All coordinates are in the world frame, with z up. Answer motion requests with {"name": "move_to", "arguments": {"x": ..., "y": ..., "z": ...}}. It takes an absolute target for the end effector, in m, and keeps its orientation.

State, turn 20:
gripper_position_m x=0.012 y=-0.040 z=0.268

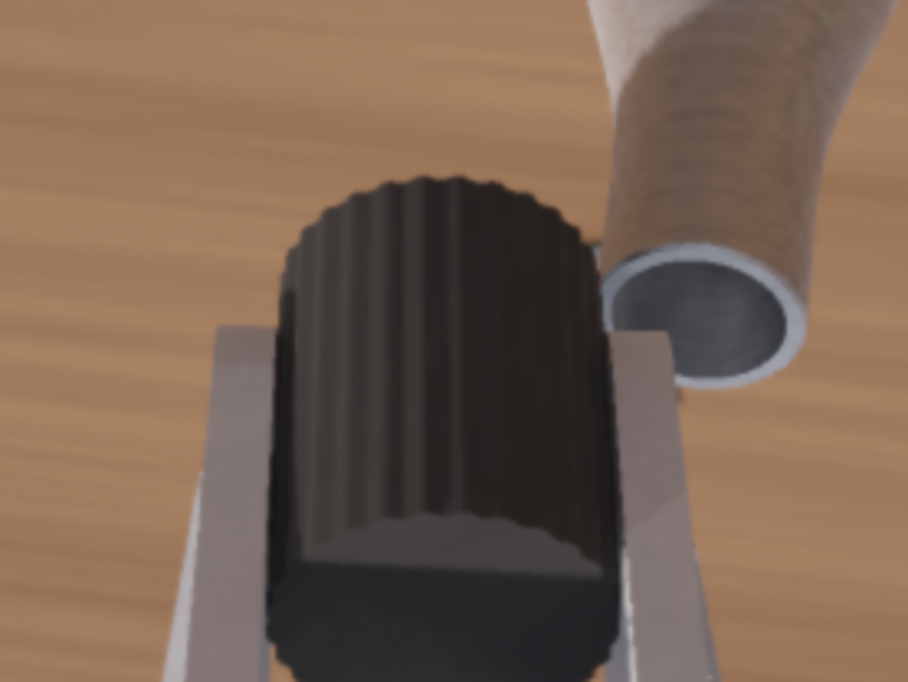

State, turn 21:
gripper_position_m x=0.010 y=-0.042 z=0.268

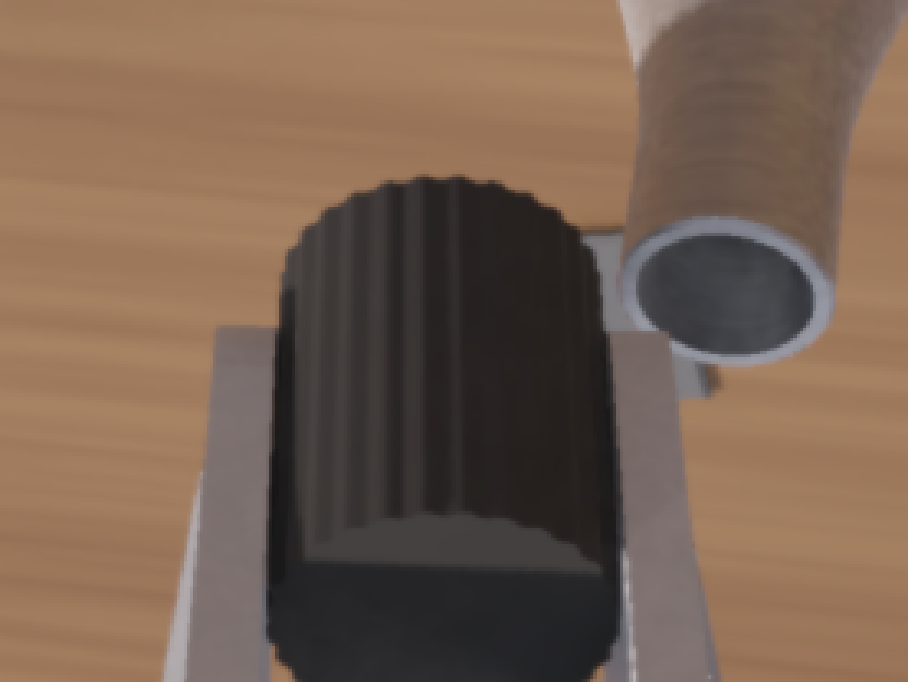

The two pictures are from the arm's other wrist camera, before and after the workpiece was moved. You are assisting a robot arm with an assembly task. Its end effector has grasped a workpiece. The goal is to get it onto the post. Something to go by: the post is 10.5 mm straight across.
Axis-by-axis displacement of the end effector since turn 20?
x=-0.002 y=-0.002 z=0.000
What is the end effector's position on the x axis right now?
0.010 m
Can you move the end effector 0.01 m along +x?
{"name": "move_to", "arguments": {"x": 0.020, "y": -0.042, "z": 0.268}}
